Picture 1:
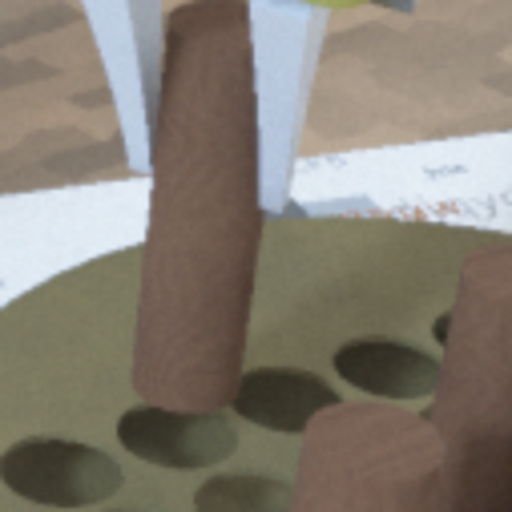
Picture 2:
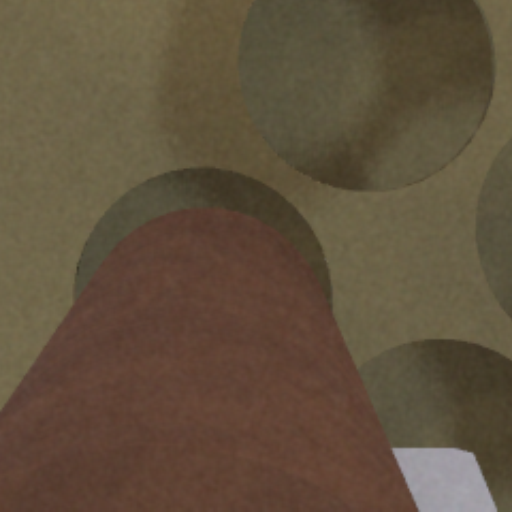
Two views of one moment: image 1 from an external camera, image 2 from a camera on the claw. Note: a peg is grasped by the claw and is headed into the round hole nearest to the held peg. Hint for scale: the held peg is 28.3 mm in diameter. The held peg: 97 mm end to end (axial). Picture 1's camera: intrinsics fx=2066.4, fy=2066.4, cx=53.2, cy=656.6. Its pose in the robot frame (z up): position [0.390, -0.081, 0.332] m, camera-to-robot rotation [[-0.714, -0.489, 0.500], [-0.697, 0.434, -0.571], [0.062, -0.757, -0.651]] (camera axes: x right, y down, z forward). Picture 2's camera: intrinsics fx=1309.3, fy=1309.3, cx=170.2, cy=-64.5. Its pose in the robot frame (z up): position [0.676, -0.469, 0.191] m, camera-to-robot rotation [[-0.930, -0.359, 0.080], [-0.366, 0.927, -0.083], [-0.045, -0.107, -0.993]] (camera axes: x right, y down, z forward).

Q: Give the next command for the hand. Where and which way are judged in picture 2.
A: It's lined up and straight, so push it straight in.
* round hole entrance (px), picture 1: [177, 433]
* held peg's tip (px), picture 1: [185, 382]
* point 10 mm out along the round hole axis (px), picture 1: [181, 401]
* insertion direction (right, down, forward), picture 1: [-0.06, 0.76, 0.65]
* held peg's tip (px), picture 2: [205, 334]
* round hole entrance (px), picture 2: [202, 298]
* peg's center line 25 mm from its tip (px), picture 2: [200, 386]
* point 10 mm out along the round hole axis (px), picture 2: [200, 313]
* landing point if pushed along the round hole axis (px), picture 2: [207, 308]
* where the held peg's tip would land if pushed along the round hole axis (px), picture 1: [178, 436]
